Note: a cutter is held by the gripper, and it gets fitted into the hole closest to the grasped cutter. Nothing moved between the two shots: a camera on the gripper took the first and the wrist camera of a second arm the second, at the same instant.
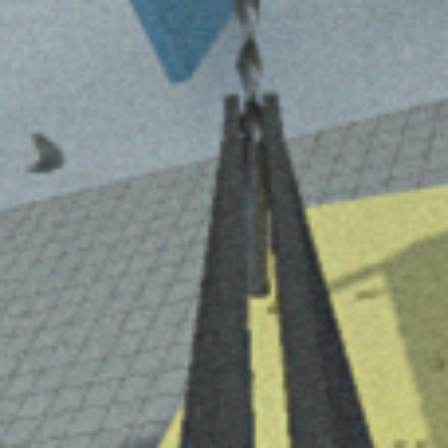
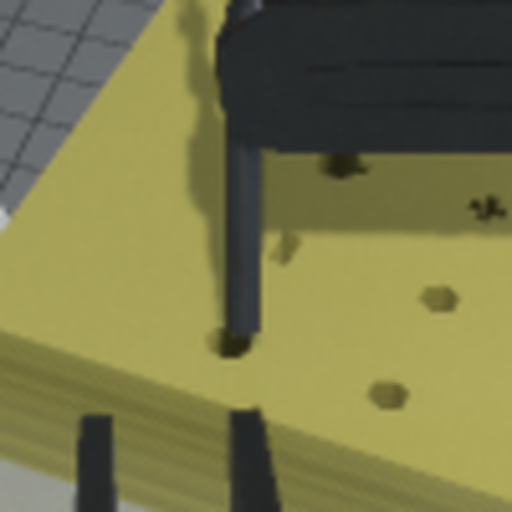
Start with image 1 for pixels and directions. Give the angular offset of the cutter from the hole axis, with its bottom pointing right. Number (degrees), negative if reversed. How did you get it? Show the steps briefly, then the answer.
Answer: Bottom at [259, 294]
30 mm back along its center line: [250, 104]
If it were straight, that would be at [175, 125]
The difference has a component of 76.8 px right
At about 7.22 px/mm, that's 76.8 / 7.22 = 10.6 mm
Its upper end leans asin(10.6 / 30) = 21° that way, so its bottom points left
So: -21
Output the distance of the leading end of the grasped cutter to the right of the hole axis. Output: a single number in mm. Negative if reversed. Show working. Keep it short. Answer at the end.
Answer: Bottom at [259, 294], hole at [281, 304]
Gap along the axis ≈ 3.7 mm
Pushed straight in, it lands at [268, 314]
Its miss has a component of 15.9 px left
Scale that way ≈ 6.67 px/mm
Offset = 15.9 / 6.67 = 2.4 mm
So: -2.4
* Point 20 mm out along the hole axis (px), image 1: [228, 196]
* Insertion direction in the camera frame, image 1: [0.38, 0.82, 0.43]
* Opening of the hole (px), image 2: [228, 342]
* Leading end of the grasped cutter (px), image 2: [244, 331]
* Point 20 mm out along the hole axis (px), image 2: [241, 186]
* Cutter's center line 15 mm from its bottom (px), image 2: [244, 184]
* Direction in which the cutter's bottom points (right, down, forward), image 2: [0.00, 0.87, 0.49]
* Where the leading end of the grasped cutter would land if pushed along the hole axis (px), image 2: [241, 358]
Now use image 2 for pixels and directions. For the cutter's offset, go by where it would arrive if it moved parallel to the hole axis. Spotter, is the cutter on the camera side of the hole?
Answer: Yes
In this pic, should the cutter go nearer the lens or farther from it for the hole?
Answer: Farther
